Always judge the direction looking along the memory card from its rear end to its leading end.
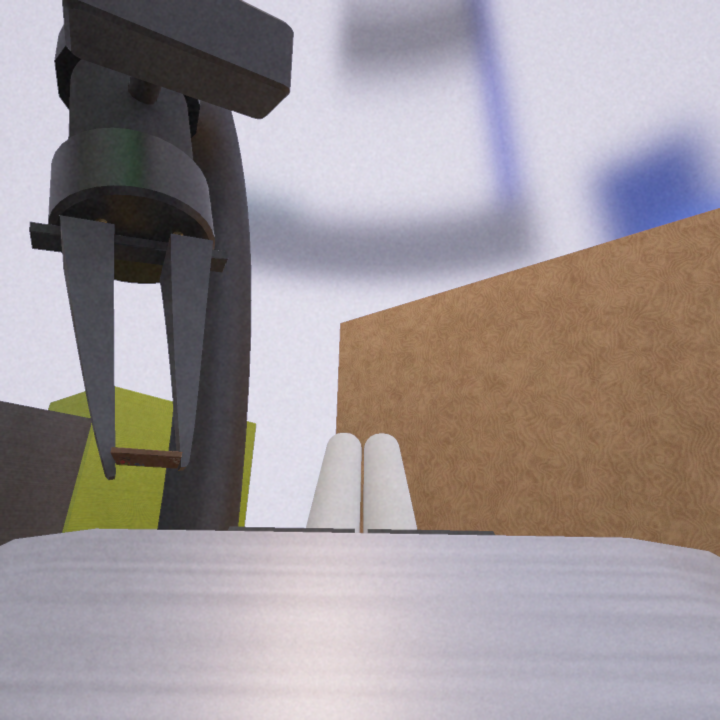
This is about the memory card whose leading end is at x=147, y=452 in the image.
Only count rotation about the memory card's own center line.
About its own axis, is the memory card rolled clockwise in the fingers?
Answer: no
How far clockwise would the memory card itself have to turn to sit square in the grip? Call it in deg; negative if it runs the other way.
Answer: 12
